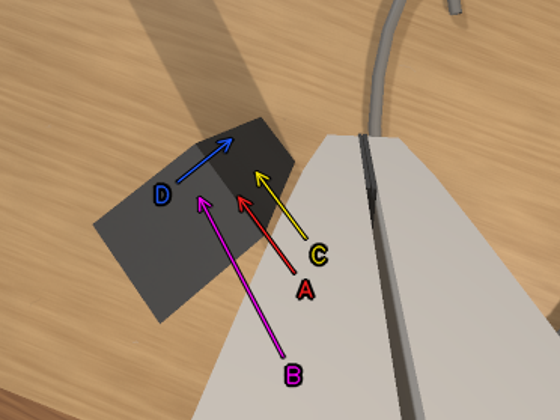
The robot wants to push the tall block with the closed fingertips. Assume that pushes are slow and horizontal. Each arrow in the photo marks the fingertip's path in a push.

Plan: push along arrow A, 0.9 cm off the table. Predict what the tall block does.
It slides, and turns clockwise by about 25° (seen from above).

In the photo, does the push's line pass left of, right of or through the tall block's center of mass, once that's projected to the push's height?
Left of it

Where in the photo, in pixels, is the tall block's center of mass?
(229, 182)

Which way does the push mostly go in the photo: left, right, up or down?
up

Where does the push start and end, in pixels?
From (294, 272) to (239, 197)
